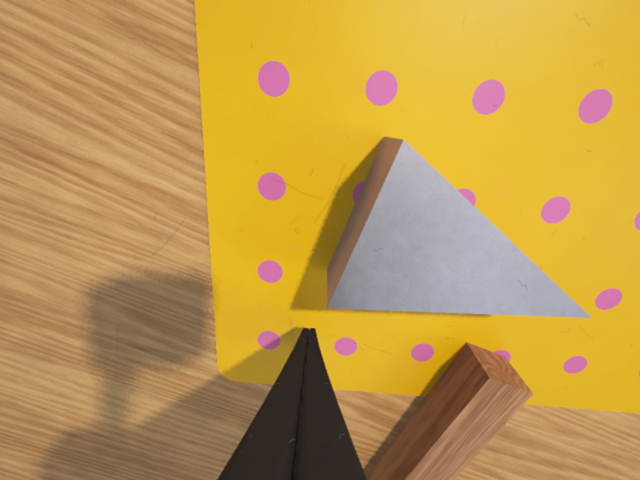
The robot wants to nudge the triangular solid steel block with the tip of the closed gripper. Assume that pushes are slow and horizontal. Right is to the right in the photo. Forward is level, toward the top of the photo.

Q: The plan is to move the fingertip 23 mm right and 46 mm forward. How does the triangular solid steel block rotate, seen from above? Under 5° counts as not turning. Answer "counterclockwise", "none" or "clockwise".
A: clockwise

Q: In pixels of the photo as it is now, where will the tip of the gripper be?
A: (364, 253)

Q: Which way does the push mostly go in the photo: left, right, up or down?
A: up
